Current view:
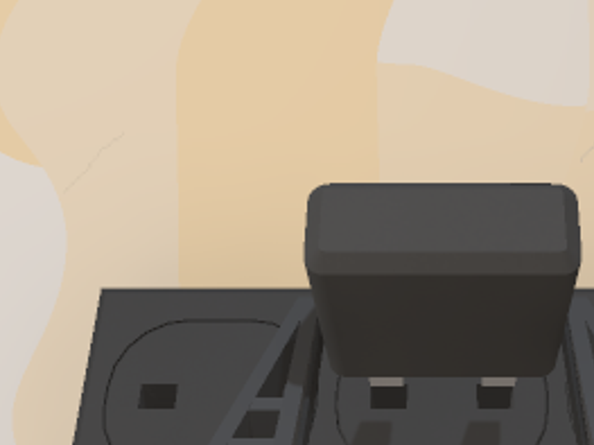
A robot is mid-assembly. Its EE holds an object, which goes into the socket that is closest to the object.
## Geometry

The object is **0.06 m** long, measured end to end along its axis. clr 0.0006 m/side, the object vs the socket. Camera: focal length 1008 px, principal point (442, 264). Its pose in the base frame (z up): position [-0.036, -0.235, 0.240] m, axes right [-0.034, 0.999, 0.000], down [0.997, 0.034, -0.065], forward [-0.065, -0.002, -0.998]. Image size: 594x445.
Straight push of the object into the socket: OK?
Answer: Yes. It's lined up and straight, so slide it straight in.
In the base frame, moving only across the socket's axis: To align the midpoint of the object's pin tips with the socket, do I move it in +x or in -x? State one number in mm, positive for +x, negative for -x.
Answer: 0.0
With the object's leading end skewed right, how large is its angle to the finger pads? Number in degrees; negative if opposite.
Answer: 0
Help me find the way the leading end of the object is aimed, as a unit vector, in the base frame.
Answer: [0.42, 0.01, -0.91]
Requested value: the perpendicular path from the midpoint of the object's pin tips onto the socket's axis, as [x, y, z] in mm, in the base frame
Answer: [0.0, -0.1, 0.0]
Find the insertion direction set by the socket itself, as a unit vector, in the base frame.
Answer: [0.42, 0.01, -0.91]
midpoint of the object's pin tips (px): (442, 377)
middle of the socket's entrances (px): (442, 396)
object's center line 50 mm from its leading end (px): (442, 253)
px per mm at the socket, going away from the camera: 4.6
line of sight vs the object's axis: 22 degrees
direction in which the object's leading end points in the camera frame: [0.00, 0.48, 0.88]
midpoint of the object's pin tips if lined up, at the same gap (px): (442, 377)
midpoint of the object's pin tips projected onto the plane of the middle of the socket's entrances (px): (442, 396)
